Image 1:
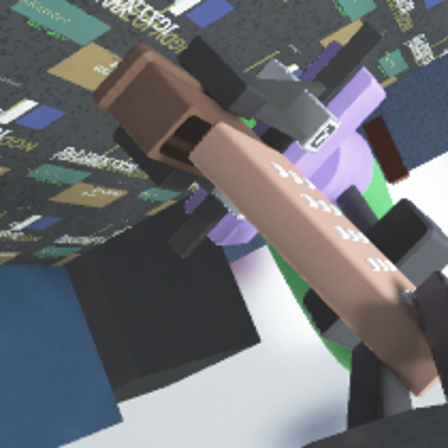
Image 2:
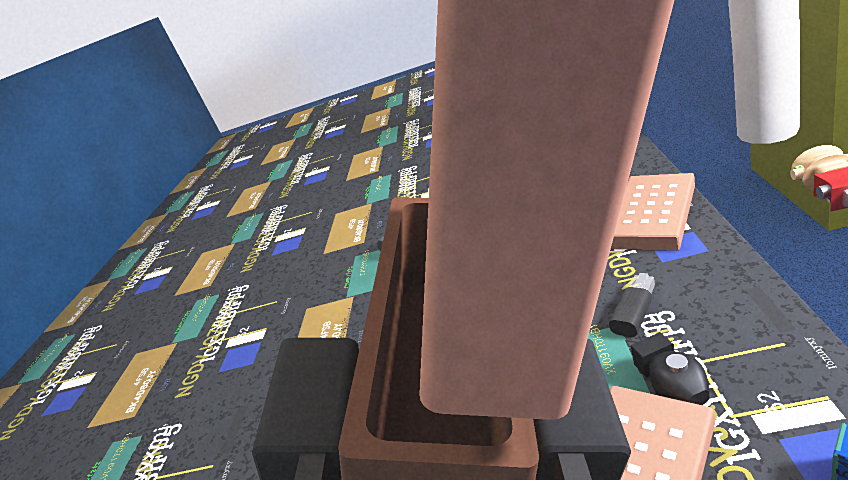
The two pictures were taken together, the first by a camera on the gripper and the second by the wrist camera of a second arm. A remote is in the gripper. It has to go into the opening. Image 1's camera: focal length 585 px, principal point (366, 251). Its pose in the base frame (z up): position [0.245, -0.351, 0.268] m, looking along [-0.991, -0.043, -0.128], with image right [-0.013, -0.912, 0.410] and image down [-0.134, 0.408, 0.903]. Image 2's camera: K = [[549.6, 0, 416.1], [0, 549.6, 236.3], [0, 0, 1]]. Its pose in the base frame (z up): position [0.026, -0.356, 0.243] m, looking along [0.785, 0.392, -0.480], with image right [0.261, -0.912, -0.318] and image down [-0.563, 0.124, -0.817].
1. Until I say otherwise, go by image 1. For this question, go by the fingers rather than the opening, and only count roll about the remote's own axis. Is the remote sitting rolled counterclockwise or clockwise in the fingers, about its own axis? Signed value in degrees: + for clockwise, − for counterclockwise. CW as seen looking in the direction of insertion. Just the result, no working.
-1
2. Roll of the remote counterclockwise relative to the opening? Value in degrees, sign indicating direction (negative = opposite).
1
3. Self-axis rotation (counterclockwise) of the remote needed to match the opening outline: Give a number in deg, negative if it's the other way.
-1
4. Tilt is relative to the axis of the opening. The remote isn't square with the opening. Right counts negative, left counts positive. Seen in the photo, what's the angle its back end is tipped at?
-2°
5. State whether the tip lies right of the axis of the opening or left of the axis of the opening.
right
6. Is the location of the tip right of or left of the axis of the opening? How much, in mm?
right, 4.5 mm
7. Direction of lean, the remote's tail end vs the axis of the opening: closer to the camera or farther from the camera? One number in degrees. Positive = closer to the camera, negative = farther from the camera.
-1
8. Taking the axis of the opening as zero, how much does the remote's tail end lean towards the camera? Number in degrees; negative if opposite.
-1
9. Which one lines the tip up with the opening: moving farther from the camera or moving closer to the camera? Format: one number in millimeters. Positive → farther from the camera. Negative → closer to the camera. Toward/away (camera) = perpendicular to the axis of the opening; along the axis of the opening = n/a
-0.6
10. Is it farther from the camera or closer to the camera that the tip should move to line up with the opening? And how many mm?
closer, 0.6 mm
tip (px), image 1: (240, 155)
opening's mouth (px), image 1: (218, 153)
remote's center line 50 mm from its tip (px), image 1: (357, 274)
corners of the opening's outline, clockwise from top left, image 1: (191, 113), (266, 155), (238, 184), (155, 152)
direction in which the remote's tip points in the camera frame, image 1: [-0.69, -0.70, 0.18]
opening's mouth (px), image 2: (442, 288)
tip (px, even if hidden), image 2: (479, 265)
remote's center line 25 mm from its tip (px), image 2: (502, 53)
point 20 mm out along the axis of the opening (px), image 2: (448, 139)
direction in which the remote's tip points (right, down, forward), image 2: [-0.03, 0.85, 0.53]
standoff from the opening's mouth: 4.6 mm
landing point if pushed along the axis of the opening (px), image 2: (477, 296)
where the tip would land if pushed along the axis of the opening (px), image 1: (230, 144)
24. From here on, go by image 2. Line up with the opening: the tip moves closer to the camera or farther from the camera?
farther
